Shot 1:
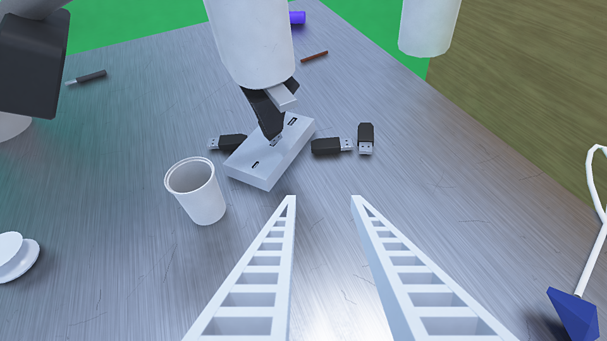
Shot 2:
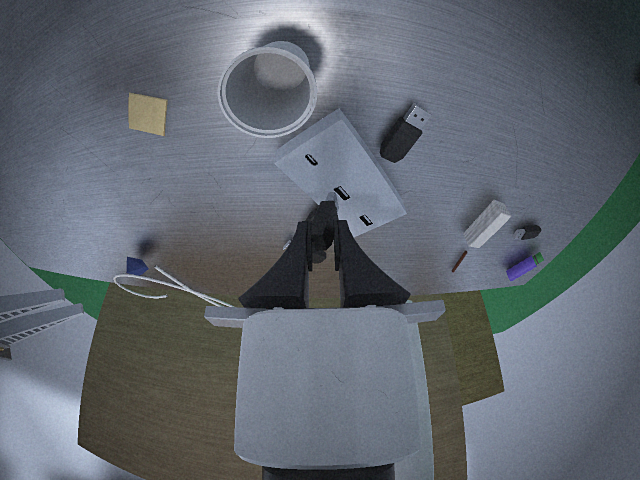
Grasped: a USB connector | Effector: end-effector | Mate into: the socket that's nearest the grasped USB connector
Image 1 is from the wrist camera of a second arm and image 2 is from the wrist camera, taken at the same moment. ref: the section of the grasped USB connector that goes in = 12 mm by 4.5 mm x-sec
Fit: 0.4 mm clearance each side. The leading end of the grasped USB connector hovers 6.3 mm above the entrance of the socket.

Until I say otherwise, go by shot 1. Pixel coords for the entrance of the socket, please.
(275, 141)

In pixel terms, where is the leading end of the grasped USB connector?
(276, 140)

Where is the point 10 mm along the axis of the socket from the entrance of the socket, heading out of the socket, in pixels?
(273, 133)

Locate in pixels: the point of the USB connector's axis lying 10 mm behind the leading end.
(273, 134)

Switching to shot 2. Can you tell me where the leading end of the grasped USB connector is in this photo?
(333, 200)

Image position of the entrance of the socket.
(342, 193)

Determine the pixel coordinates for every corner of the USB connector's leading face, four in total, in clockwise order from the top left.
(328, 192), (335, 191), (339, 207), (332, 208)

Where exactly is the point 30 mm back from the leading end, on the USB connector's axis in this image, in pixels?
(323, 230)

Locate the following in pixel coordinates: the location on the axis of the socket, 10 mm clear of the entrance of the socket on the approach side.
(343, 204)

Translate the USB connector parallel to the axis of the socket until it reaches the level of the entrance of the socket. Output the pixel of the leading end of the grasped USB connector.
(333, 193)

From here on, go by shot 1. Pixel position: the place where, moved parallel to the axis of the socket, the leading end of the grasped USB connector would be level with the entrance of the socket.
(277, 145)

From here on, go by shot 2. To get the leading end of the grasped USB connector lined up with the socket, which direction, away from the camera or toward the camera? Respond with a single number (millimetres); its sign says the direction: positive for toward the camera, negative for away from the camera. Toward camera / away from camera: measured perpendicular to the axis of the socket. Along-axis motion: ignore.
-0.9

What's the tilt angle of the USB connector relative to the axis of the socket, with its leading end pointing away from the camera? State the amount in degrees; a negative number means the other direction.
12

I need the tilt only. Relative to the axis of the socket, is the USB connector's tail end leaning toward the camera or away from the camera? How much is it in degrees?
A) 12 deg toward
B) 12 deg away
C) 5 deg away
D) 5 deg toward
A

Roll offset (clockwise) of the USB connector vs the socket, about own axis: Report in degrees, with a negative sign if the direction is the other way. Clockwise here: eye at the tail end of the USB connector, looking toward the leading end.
21

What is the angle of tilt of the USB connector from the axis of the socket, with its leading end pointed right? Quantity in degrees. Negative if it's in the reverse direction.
13

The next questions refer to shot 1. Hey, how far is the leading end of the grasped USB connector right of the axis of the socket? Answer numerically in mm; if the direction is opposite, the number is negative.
1.2
